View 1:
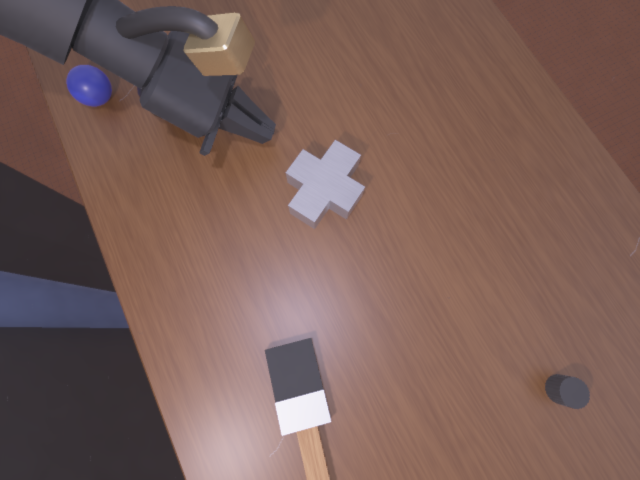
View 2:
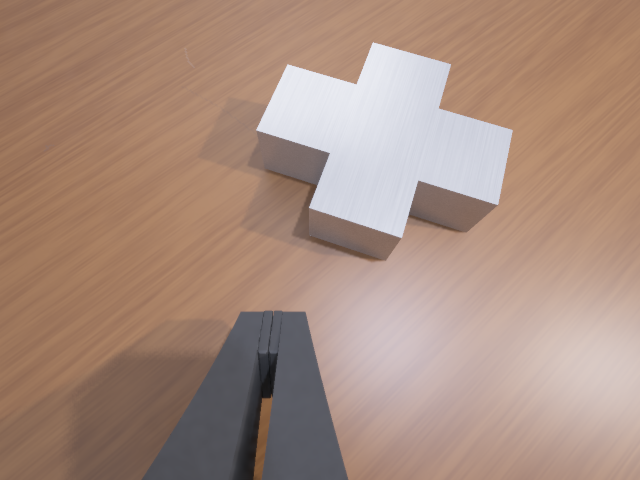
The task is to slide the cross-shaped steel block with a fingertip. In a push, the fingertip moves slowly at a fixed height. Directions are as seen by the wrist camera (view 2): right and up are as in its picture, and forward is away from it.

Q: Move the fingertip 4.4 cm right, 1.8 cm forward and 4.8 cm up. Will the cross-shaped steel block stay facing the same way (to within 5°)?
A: No

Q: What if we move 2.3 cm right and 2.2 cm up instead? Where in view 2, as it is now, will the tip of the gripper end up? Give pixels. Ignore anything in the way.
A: (355, 257)

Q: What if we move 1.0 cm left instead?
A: (239, 333)

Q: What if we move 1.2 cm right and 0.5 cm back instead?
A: (315, 337)

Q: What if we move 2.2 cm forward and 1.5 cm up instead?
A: (282, 273)

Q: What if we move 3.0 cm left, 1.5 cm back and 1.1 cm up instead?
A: (148, 305)

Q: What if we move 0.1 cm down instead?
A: (274, 338)
